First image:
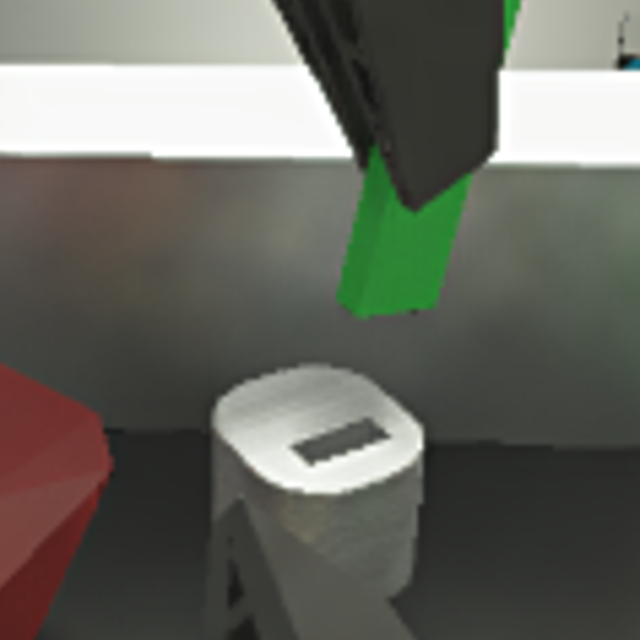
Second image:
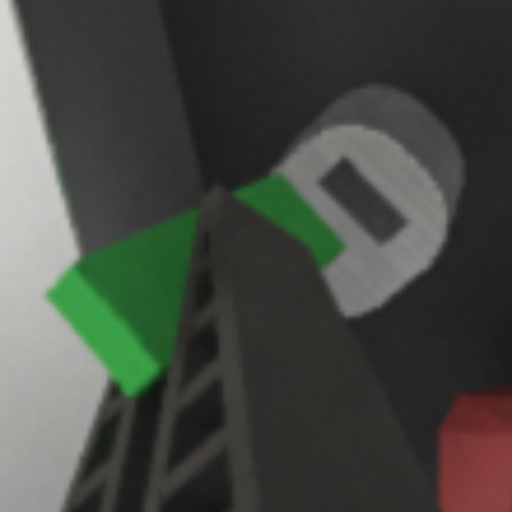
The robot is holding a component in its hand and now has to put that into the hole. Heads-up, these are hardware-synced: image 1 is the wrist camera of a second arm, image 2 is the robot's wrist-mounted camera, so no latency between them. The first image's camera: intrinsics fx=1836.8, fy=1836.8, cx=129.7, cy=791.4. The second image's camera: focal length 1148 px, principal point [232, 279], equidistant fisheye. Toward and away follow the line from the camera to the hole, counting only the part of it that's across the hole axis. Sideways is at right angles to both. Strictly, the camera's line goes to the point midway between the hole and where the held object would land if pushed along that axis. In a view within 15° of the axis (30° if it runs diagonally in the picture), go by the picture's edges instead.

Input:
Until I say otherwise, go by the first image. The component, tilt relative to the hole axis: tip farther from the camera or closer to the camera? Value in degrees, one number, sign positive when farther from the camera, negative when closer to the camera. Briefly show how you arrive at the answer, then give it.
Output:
Tip at [384, 305]
10 mm back along its center line: [401, 242]
If it were straight, that would be at [388, 244]
The difference has a component of 3.7 px farther from the camera
At about 3.46 px/mm, that's 3.7 / 3.46 = 1.1 mm
Its rear end leans asin(1.1 / 10) = 6° that way, so its tip points closer to the camera
So: -6
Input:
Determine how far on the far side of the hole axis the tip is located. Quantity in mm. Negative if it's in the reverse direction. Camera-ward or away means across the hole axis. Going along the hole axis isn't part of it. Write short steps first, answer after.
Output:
The first image: tip at [384, 305], hole at [339, 441]
The second image: tip at [302, 221], hole at [363, 202]
Let g be the gap along the axis, d the offset away from the first image's camera, and s the offset to the right in the first image
s ≈ 5.6 mm
In the first image it looks 20.3 mm out along the axis: 0.82 g + 0.57 d - 0.01 s = 20.3
In the second image it looks -6.6 mm across the axis (right is positive): -0.81 d - 0.59 s = -6.6
Solving: g = 22.0 mm, d = 4.1 mm
So: 4.1
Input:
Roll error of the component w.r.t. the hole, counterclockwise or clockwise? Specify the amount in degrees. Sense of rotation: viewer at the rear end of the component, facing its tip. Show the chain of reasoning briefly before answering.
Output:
Across its tip, its midline runs from [347, 310] to [420, 301]
Matched to the hole, that would run from [347, 309] to [421, 301]
So it's rolled about 2° counterclockwise
So: Counterclockwise, 2 degrees
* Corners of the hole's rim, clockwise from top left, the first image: [286, 445], [369, 416], [393, 437], [308, 467]
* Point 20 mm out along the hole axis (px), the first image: [345, 330]
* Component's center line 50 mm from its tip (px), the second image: [132, 314]
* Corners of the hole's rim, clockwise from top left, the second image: [316, 181], [344, 155], [410, 223], [381, 247]
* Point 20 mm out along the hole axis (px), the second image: [338, 249]
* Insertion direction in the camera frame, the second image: [0.28, -0.41, 0.87]
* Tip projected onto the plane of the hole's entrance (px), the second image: [333, 172]
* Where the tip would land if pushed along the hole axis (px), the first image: [376, 428]
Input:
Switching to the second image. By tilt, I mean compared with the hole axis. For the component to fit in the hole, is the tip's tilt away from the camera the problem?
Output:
Yes
